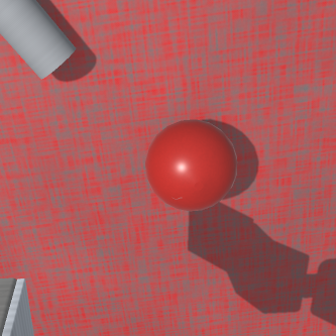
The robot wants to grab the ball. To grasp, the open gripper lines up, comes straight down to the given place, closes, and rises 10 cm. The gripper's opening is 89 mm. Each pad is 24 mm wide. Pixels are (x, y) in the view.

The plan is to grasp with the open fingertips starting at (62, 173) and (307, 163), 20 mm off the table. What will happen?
It's held firmly, and lifts cleanly.
